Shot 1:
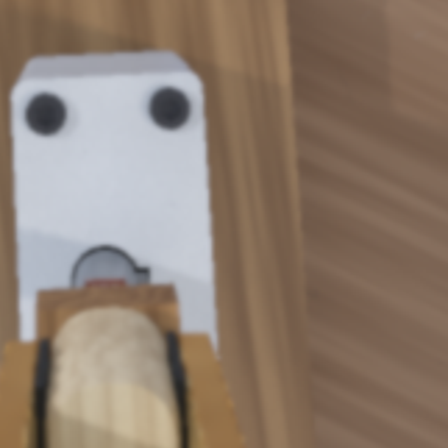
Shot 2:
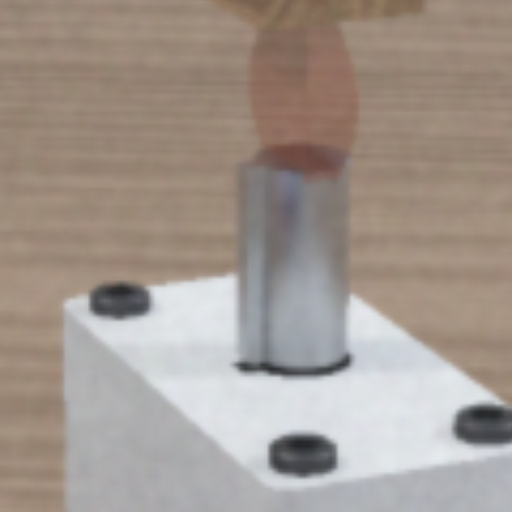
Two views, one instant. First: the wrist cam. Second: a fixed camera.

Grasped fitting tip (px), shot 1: [105, 282]
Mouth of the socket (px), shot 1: [105, 281]
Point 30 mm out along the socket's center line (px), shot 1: [108, 340]
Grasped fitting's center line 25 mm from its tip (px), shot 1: [107, 330]
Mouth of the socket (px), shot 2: [299, 359]
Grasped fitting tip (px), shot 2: [300, 353]
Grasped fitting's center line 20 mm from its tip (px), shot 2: [301, 171]
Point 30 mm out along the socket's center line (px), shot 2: [302, 84]
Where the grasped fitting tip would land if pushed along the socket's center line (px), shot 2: [300, 359]
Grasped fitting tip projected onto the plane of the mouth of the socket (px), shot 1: [105, 281]
